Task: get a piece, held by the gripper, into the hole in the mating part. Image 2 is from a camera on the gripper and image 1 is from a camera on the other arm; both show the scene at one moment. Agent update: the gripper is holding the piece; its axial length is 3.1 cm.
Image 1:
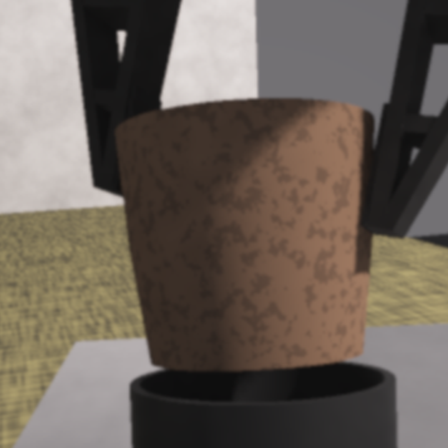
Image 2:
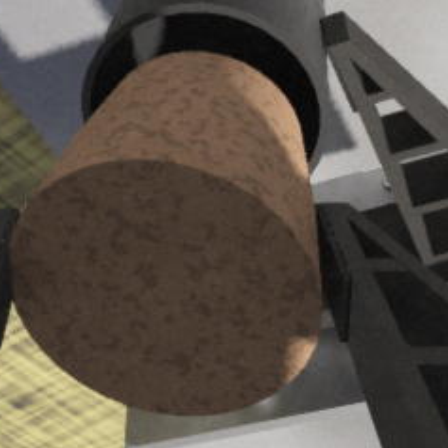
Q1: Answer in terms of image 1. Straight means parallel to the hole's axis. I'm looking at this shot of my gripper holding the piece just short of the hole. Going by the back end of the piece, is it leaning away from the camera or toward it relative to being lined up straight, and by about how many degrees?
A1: Away from the camera, 1.7°
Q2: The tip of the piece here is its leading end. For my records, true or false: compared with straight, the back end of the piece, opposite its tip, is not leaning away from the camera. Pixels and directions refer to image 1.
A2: False
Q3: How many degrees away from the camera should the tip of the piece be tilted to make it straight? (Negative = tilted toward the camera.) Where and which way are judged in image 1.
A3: 1.7°
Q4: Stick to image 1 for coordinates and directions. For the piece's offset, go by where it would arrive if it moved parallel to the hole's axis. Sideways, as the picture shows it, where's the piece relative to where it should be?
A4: Too far left
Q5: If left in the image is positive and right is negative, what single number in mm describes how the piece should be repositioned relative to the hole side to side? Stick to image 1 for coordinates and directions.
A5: -0.7 mm
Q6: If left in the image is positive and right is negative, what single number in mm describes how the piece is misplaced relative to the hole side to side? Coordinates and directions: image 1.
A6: +0.7 mm
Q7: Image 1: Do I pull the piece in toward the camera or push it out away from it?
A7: Push it out away from the camera, 2.0 mm.
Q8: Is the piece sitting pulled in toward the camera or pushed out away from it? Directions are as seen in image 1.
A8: Pulled in toward the camera, 2.0 mm.
